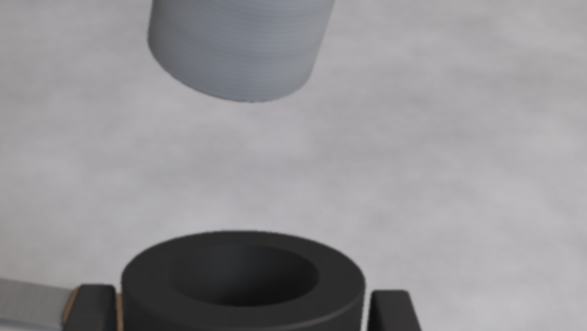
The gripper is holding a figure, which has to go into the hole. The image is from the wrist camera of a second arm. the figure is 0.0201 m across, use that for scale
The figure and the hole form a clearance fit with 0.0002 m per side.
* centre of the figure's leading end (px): (229, 53)
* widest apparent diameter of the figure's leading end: 159 px
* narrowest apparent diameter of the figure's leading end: 86 px
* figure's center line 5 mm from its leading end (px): (238, 14)
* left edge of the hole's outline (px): (165, 272)
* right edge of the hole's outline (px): (319, 274)
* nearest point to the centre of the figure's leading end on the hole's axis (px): (248, 57)
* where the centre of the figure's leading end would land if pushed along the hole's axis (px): (225, 265)
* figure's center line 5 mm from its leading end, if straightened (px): (230, 8)
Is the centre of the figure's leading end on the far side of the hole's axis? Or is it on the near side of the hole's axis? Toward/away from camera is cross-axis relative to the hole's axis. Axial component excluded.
far side
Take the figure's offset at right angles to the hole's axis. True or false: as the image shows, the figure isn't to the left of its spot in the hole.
False
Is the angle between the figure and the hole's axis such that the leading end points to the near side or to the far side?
far side
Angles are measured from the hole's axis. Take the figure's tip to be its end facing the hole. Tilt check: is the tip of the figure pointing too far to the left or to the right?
left
